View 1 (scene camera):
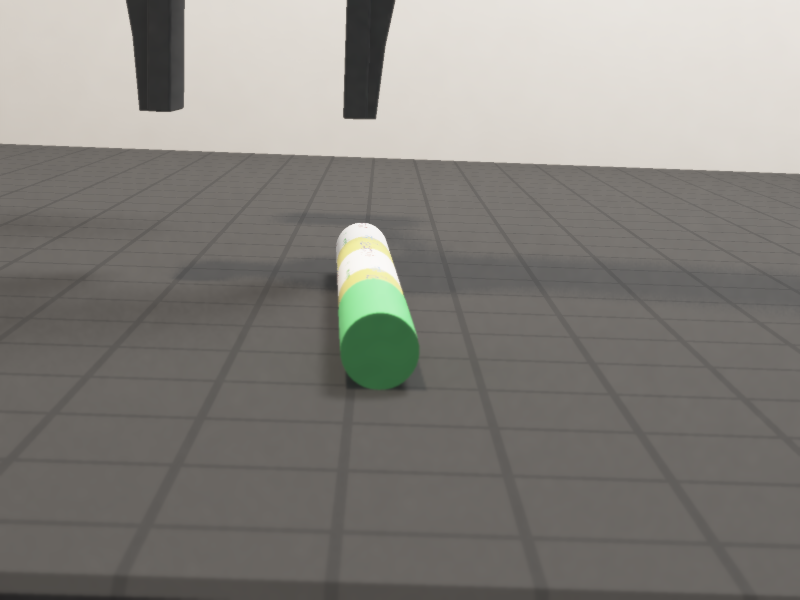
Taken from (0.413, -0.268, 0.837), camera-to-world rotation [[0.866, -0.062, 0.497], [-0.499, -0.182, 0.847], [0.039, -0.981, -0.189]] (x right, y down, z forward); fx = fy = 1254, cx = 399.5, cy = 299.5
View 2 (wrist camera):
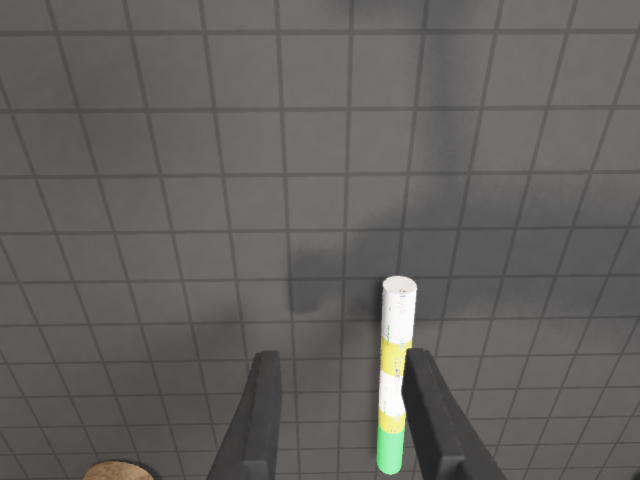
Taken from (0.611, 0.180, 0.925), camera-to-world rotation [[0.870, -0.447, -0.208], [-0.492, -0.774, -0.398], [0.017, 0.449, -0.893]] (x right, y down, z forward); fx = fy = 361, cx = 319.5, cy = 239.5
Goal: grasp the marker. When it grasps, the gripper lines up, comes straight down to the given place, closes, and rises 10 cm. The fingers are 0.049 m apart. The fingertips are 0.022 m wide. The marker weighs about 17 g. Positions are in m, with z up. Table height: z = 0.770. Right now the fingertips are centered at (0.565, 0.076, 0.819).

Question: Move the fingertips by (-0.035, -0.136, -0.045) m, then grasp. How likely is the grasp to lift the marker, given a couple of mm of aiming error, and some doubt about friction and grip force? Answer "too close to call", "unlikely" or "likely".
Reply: too close to call

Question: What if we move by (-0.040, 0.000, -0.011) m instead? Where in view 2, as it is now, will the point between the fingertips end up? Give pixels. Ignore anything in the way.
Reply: (262, 385)

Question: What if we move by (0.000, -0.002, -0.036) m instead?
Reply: (338, 317)

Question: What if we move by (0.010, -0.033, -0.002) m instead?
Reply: (396, 406)

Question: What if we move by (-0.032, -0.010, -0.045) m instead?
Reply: (292, 340)
